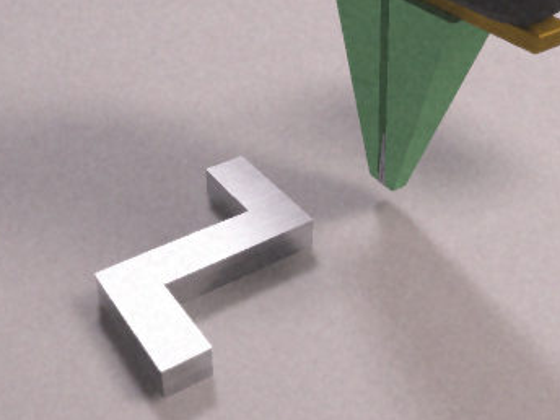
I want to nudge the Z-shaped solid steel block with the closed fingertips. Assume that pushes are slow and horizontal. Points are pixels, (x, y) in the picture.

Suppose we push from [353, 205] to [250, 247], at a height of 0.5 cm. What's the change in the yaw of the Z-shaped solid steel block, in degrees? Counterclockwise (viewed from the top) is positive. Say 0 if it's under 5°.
0
